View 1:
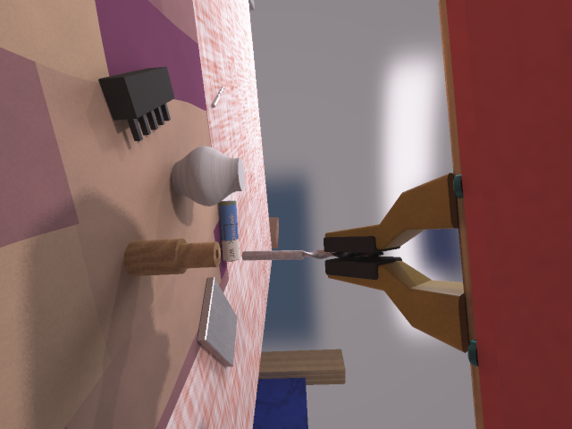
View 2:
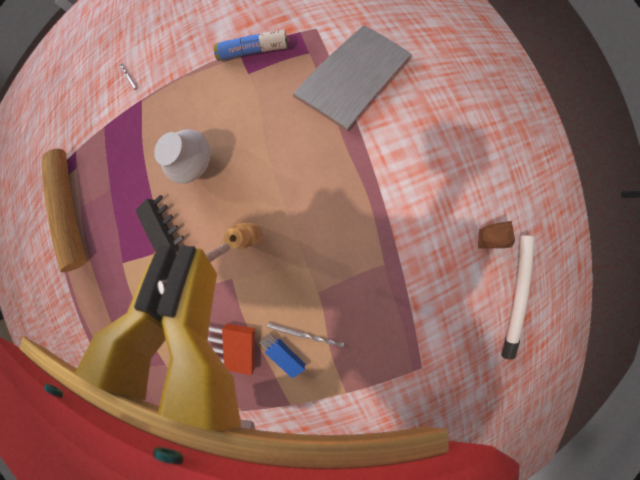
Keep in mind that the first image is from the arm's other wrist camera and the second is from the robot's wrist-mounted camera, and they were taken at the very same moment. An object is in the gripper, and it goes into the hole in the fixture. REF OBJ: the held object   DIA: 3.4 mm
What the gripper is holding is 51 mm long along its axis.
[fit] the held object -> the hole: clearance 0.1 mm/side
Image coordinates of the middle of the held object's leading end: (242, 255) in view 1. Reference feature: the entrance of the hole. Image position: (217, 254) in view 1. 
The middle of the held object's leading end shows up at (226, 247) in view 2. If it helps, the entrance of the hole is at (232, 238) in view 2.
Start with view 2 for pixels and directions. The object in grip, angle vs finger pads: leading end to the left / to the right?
Left
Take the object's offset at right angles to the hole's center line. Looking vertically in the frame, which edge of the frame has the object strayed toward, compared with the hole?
The bottom edge
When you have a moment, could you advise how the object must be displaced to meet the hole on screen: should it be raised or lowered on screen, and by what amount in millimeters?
Raised, 3.1 mm
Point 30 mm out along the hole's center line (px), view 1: (294, 250)
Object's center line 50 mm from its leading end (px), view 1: (380, 253)
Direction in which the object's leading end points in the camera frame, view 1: [-0.99, 0.04, 0.13]
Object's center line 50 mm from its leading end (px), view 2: (162, 286)
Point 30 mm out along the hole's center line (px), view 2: (205, 244)
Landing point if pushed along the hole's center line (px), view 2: (234, 244)
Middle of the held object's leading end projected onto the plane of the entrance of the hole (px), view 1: (215, 257)
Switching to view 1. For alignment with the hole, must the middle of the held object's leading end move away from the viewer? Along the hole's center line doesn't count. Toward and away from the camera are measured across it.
Yes
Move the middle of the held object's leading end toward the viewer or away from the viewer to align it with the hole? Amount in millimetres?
Away, 2.9 mm
